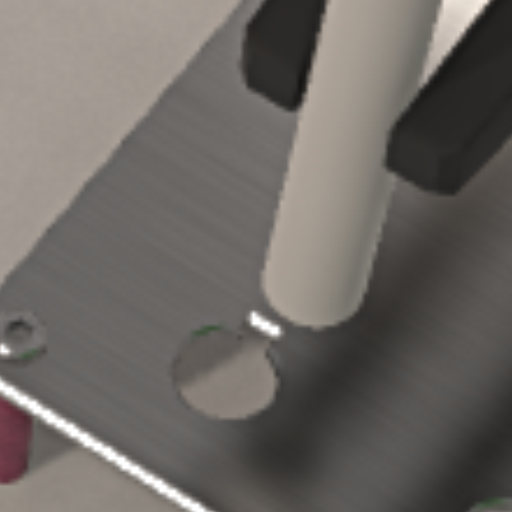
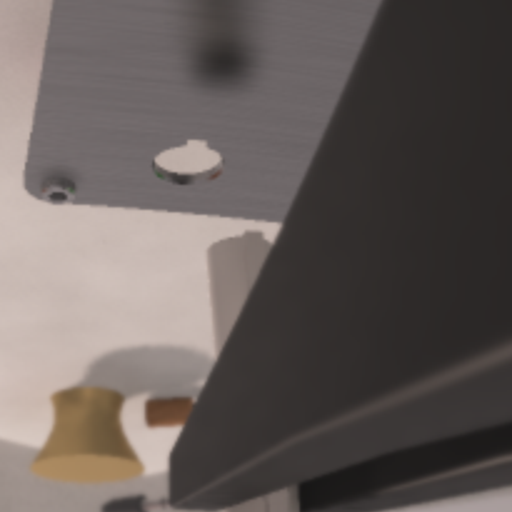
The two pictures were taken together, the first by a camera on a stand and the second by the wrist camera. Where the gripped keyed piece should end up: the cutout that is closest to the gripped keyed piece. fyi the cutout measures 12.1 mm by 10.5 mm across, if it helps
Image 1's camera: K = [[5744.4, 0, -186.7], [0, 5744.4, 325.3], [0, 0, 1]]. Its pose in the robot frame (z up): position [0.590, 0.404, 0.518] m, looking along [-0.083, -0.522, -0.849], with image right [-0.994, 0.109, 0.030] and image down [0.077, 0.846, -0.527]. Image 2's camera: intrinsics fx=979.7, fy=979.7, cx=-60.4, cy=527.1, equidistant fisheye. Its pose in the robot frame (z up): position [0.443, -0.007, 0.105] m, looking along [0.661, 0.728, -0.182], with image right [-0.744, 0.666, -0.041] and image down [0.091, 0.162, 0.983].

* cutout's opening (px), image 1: [226, 372]
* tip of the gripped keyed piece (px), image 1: [313, 284]
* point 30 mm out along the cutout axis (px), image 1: [254, 210]
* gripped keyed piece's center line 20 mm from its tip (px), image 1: [340, 176]
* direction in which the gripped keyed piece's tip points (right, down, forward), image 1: [-0.06, 0.51, 0.86]
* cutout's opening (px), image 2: [188, 166]
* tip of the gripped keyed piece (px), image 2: [240, 251]
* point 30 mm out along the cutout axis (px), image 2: [199, 348]
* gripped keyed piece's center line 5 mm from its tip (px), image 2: [243, 283]
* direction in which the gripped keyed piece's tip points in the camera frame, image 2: [0.01, -0.98, 0.18]
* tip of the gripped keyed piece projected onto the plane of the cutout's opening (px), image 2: [231, 154]
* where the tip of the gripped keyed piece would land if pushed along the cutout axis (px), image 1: [296, 370]

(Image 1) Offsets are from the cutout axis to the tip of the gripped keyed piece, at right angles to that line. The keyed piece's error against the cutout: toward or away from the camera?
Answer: Away

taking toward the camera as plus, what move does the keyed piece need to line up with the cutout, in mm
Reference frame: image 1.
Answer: +1.7 mm

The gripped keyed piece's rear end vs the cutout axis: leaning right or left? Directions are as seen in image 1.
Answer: right

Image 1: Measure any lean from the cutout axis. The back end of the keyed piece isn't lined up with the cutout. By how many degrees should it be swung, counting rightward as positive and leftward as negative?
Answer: -2°

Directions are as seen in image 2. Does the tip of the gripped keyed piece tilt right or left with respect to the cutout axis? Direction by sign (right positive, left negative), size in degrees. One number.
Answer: -2

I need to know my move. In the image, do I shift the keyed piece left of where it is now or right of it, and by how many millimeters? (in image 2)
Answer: Left of it, 6.7 mm

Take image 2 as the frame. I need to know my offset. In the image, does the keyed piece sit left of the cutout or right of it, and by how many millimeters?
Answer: Right of it, 6.7 mm
